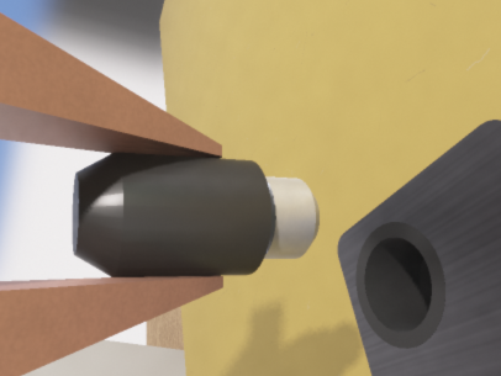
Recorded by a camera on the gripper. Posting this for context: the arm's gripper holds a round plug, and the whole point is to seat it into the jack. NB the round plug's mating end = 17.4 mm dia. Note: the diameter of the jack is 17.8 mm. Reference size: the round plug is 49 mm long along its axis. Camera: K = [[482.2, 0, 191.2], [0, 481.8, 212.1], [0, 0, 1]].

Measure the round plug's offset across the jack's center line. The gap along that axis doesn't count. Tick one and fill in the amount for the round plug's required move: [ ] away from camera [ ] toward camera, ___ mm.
Toward camera, 16.6 mm
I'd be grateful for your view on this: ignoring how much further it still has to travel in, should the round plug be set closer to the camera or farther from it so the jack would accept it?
closer
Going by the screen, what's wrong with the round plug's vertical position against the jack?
It's high
